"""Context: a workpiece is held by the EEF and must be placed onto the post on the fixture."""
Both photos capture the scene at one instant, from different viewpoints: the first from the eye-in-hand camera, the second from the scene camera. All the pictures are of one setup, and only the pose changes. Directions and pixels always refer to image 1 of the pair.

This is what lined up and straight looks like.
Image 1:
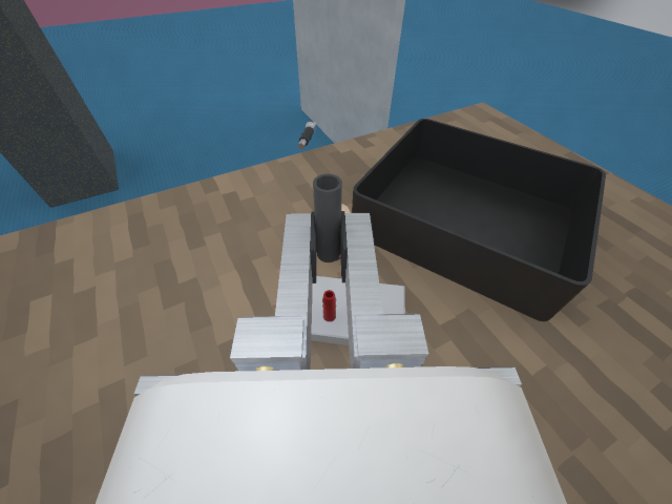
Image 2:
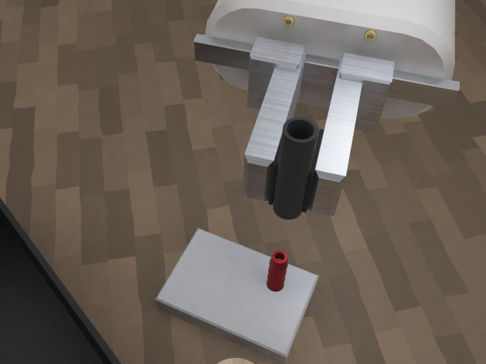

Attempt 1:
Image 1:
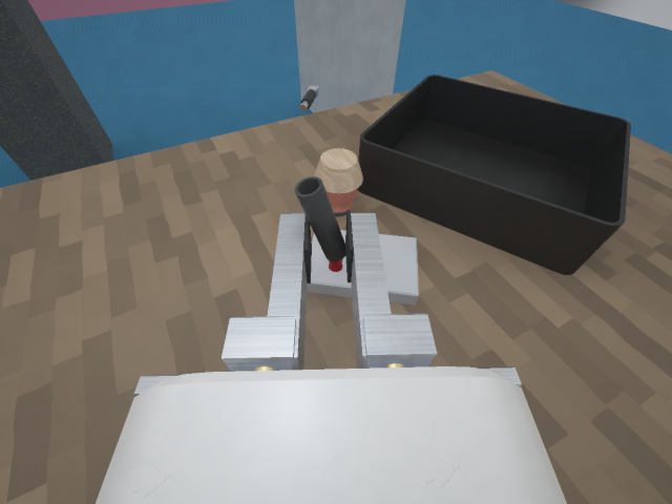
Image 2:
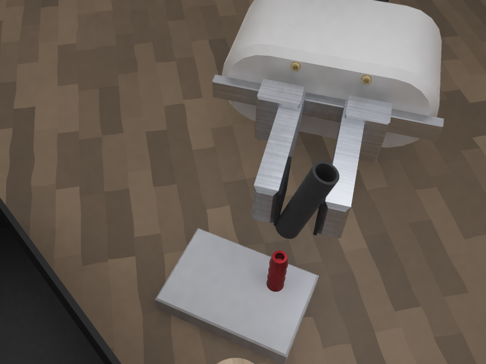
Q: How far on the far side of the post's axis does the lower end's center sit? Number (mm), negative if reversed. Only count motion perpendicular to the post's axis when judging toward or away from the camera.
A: -13
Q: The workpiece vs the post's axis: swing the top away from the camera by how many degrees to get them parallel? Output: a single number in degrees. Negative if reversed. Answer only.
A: +2
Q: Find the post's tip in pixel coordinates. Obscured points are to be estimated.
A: x=335, y=237
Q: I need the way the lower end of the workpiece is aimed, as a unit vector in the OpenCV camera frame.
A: [0.25, 0.60, 0.76]

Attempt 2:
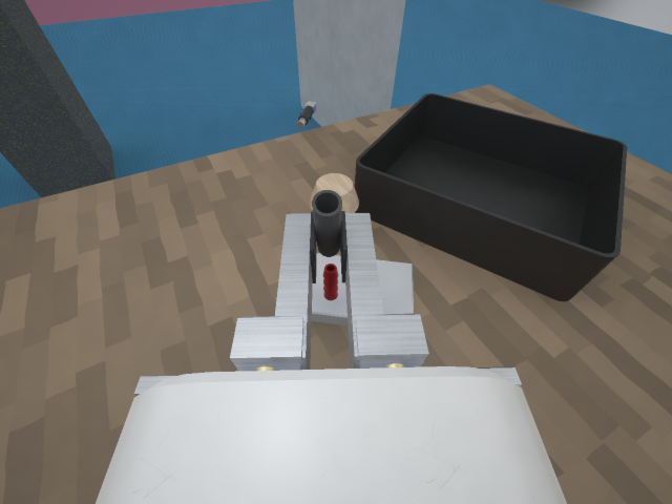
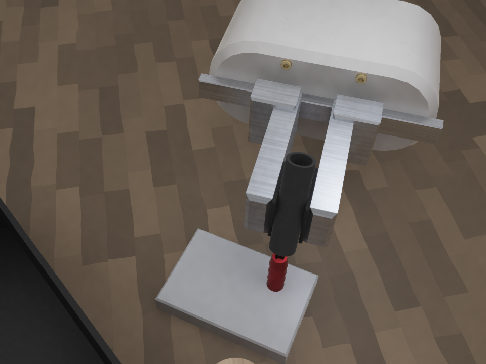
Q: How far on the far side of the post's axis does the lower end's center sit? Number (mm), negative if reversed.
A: +3
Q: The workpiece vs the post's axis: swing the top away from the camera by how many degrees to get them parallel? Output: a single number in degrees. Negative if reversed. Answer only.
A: +19
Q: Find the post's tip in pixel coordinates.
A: x=330, y=268
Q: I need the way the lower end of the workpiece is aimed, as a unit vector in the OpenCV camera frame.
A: [0.00, 0.37, 0.93]
